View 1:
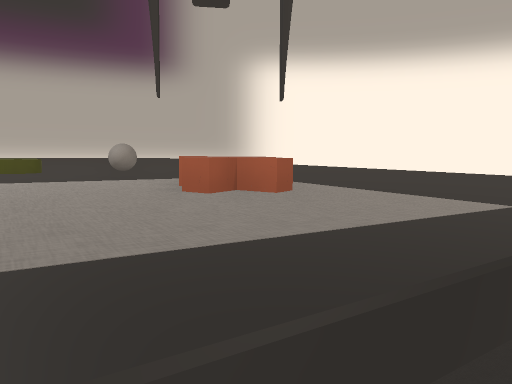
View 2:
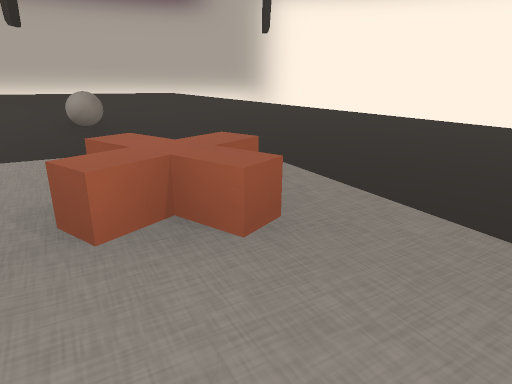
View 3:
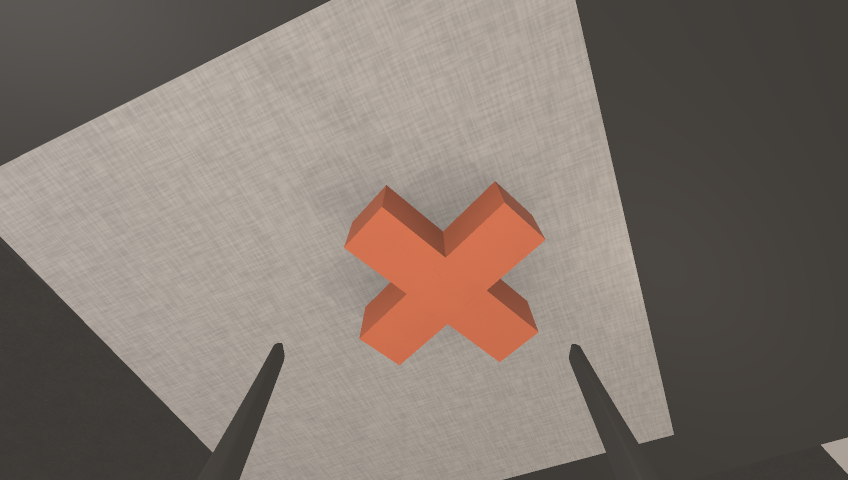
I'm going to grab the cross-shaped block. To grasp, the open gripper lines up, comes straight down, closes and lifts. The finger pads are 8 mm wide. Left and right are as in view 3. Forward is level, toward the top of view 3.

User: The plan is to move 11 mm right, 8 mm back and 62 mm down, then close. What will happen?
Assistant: It's held firmly, and lifts cleanly.
